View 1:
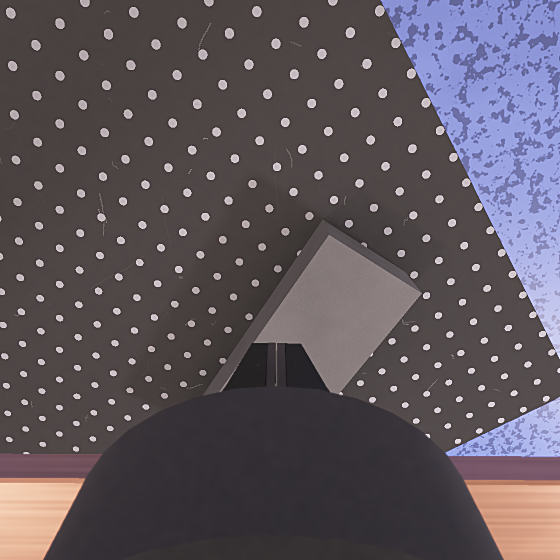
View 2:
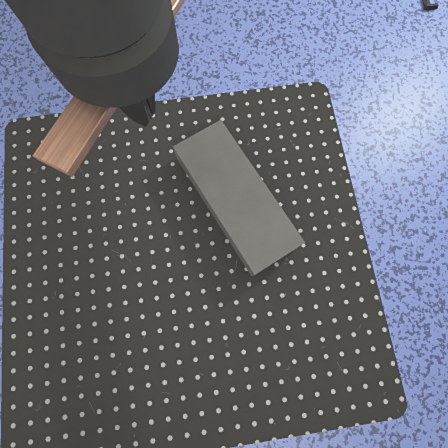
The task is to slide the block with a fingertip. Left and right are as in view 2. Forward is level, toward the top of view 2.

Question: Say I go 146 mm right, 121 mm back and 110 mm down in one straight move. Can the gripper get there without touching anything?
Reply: Yes
